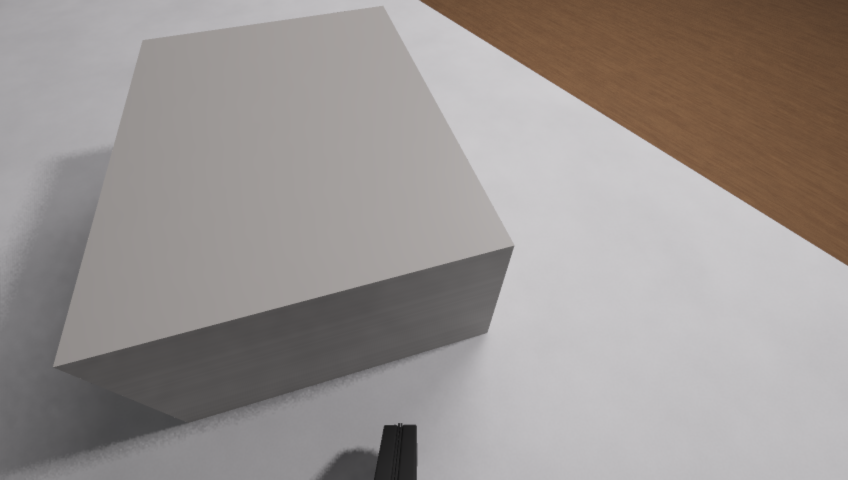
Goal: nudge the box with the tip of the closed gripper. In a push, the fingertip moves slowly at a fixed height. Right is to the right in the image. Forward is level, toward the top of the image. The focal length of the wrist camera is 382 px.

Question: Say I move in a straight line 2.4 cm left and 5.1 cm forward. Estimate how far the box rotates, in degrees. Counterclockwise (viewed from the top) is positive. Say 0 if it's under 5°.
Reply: 0

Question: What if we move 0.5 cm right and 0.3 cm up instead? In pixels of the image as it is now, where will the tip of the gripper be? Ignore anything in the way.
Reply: [414, 435]
